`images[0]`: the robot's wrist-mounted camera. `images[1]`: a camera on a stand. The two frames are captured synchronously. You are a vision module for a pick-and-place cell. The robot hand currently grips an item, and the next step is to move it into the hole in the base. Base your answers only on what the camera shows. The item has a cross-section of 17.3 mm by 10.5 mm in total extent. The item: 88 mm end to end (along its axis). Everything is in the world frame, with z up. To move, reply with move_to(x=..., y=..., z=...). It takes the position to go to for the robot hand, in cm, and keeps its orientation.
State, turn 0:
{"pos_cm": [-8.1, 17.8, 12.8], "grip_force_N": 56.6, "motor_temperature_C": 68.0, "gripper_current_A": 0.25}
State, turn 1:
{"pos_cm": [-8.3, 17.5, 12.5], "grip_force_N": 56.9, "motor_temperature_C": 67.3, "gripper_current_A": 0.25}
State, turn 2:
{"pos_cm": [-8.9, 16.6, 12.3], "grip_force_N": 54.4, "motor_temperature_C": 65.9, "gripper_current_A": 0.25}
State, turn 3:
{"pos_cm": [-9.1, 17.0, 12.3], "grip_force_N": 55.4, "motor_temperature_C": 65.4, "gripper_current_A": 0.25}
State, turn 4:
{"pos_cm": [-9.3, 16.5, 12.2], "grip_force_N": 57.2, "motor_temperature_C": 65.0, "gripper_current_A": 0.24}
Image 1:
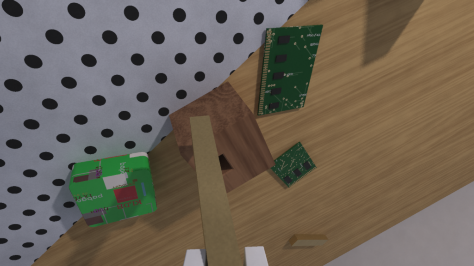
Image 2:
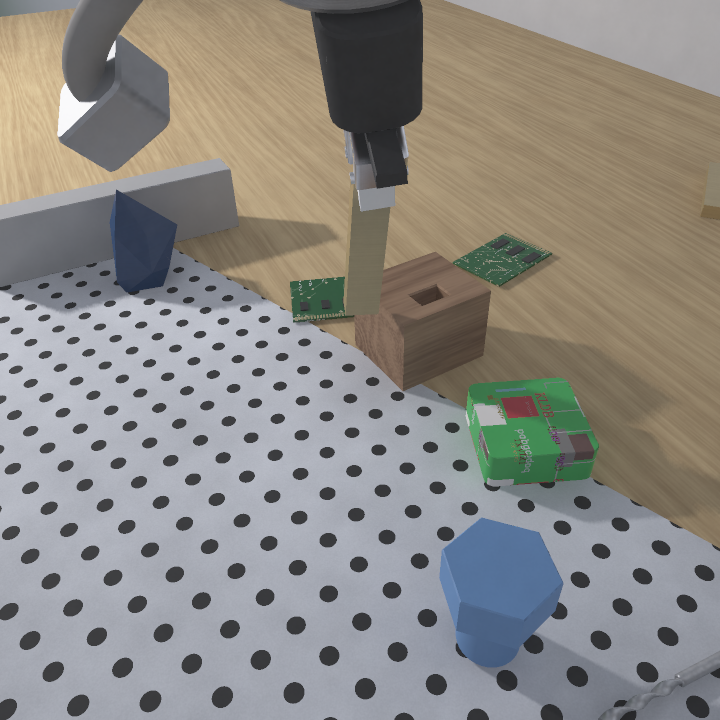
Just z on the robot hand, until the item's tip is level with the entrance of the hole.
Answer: move_to(x=-9.3, y=16.5, z=11.7)
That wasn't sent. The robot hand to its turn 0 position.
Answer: move_to(x=-8.1, y=17.8, z=12.8)
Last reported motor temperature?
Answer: 65.0 C
